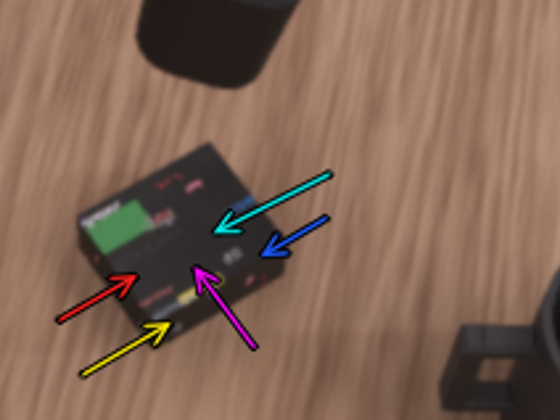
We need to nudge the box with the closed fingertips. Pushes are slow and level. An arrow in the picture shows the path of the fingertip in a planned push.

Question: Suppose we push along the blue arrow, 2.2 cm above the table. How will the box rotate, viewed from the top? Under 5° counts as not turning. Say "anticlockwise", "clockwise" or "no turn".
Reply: clockwise
